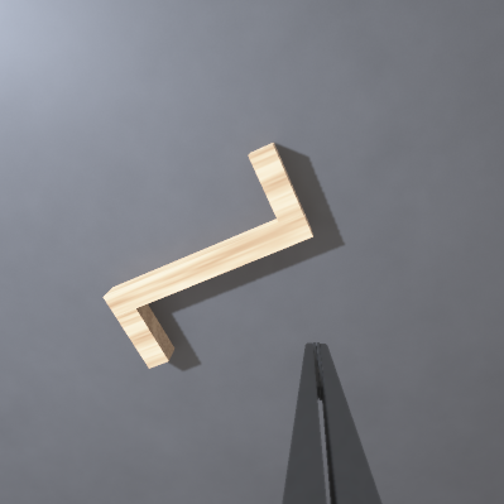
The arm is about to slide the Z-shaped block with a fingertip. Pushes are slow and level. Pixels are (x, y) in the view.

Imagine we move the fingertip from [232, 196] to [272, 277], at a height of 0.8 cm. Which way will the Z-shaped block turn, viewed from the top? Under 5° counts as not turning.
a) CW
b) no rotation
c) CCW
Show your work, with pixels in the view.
In the view, it goes mostly down.
The center of mass is at [207, 263].
The push's line passes right of the center of mass.
Pushing down, right of the center of mass, turns it clockwise.
Answer: a
